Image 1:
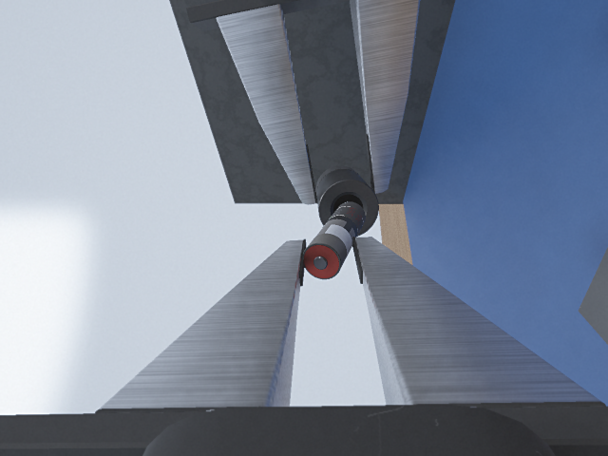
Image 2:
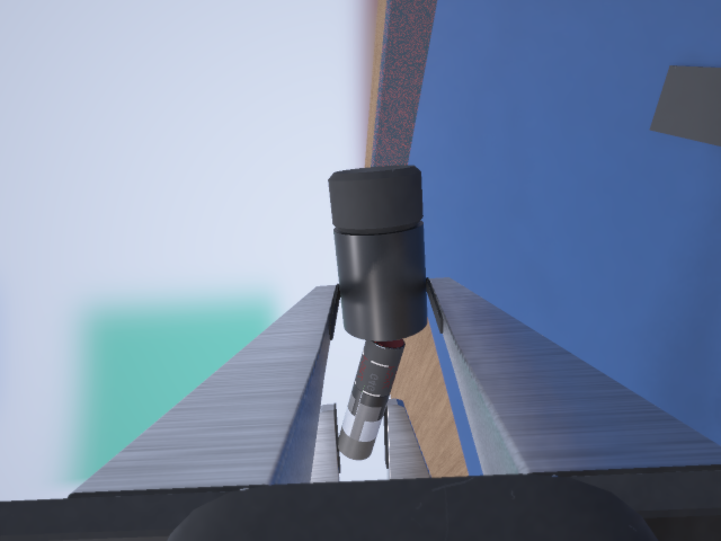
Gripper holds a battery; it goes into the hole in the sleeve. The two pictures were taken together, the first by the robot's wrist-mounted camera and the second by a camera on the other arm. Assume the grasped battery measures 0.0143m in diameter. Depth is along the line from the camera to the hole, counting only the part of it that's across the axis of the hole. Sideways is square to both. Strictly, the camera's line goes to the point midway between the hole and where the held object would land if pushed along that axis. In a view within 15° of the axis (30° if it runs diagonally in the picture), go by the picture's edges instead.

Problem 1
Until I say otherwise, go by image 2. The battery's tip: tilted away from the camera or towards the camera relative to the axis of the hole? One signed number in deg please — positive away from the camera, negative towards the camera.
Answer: -1
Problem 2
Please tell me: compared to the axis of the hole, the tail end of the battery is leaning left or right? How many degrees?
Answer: Left, 19 deg
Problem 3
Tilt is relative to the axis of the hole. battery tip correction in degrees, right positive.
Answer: -19
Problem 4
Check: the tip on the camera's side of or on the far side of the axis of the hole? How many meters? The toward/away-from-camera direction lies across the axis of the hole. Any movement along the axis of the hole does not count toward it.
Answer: Far side, 0.0013 m
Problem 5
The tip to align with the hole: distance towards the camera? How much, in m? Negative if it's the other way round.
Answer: 0.0013
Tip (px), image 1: (350, 216)
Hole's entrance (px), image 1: (348, 209)
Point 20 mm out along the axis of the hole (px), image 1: (353, 221)
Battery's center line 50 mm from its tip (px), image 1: (321, 262)
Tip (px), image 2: (386, 338)
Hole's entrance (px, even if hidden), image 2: (385, 322)
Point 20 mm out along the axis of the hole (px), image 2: (389, 372)
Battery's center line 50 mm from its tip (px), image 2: (354, 447)
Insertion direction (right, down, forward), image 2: [-0.09, -0.95, -0.29]
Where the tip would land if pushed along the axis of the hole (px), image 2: (385, 321)
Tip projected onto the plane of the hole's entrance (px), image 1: (349, 212)
